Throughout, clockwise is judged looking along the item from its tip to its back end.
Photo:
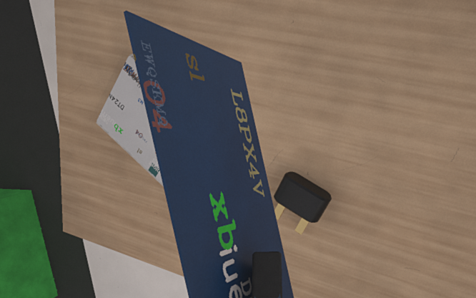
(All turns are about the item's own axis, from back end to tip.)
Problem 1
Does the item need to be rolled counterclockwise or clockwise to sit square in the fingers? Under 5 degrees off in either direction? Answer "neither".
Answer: Counterclockwise

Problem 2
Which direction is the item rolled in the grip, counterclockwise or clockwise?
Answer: Clockwise
